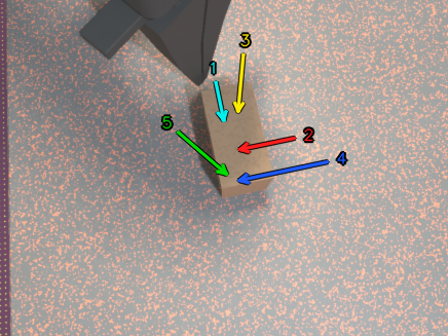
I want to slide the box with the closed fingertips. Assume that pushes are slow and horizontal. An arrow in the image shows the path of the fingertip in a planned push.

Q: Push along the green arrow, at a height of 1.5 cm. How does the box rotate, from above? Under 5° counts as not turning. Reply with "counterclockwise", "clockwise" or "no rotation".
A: counterclockwise
